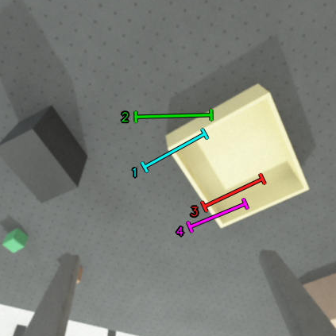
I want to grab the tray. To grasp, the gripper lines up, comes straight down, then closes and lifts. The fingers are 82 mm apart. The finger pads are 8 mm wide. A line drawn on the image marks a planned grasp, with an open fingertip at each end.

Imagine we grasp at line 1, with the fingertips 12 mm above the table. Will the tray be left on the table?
No.
